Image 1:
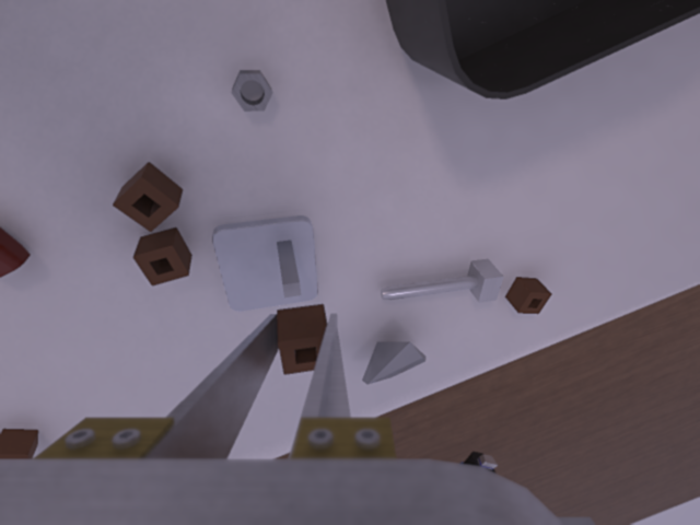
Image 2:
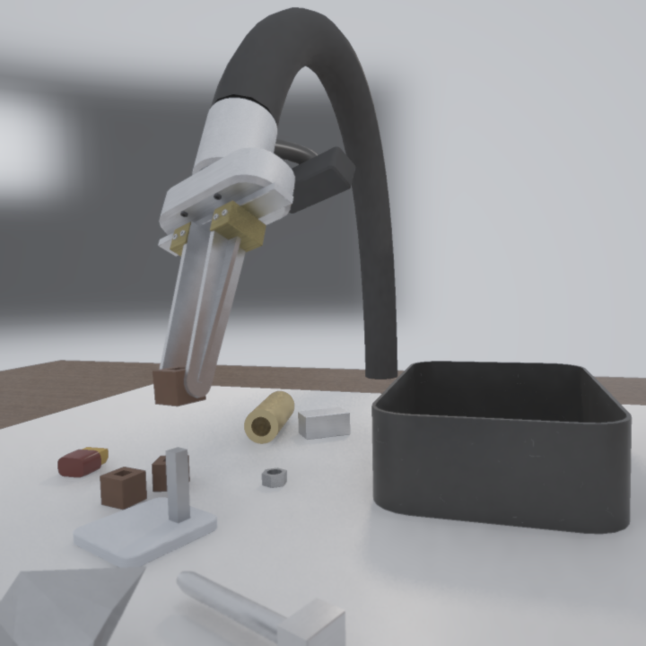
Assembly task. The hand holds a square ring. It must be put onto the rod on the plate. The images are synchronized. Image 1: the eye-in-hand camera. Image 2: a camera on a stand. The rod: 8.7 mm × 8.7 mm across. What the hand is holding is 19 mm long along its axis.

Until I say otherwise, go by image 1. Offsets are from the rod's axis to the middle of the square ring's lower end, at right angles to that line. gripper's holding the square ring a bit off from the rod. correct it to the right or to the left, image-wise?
to the left
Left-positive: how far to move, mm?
2.2 mm
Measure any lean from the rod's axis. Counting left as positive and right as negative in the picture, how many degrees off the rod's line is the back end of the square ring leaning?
3°
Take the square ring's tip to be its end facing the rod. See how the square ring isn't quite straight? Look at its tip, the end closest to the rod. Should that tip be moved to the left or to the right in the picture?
Left
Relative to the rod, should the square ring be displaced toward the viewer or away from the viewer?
Away from the viewer
